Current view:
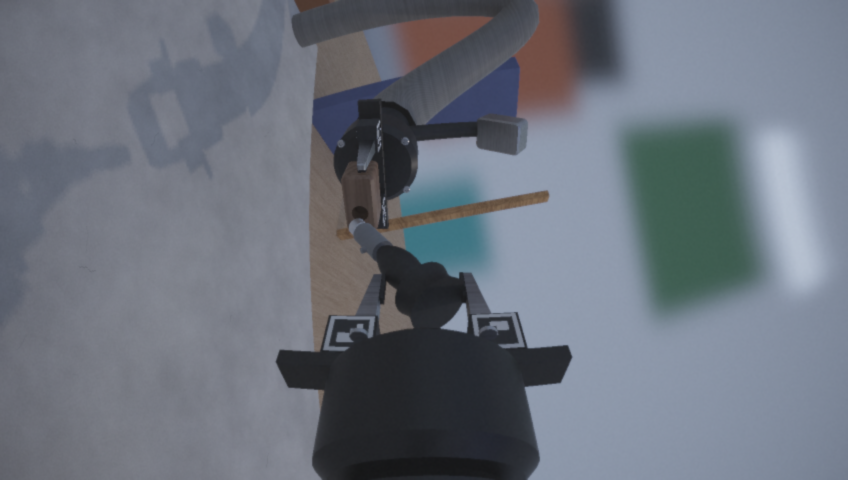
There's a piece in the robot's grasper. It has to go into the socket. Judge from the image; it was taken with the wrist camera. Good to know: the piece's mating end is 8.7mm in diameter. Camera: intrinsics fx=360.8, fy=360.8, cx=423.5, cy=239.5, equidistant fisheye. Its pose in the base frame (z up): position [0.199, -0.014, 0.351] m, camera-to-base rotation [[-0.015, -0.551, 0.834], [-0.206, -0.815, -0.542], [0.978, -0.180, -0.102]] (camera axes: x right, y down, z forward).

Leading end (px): [356, 226]
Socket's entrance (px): [360, 213]
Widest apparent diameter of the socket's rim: 17 px
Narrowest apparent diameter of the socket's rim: 15 px
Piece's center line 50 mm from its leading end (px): [409, 277]
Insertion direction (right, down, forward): [-0.01, -0.55, 0.83]
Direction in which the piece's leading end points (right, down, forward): [-0.56, -0.44, 0.70]
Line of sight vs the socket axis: 30.5°
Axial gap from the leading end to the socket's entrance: 13.0 mm
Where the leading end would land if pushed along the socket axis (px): [360, 213]
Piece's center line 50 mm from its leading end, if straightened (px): [338, 293]
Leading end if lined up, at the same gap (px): [356, 226]

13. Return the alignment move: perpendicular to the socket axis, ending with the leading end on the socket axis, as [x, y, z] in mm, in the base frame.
[0.0, -0.1, 0.0]

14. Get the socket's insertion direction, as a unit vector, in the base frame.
[1.00, 0.00, 0.00]

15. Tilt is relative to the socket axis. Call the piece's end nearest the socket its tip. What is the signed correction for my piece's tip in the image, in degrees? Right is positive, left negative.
30.9°

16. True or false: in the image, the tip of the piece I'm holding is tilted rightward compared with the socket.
False

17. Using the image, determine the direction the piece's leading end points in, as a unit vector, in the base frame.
[0.84, 0.09, -0.54]

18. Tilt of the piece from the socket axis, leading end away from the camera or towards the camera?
Away

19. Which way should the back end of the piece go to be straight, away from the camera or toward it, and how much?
Away from the camera, 13.4 degrees.

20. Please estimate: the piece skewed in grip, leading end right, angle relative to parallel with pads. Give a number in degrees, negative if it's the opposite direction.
-33.4
